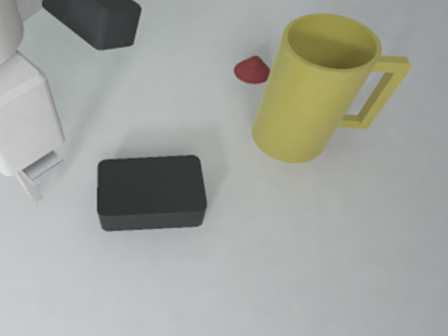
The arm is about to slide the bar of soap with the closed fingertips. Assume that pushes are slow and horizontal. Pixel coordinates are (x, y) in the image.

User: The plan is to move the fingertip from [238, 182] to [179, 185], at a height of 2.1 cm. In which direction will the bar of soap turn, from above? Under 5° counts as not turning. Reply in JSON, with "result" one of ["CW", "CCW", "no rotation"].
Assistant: {"result": "no rotation"}
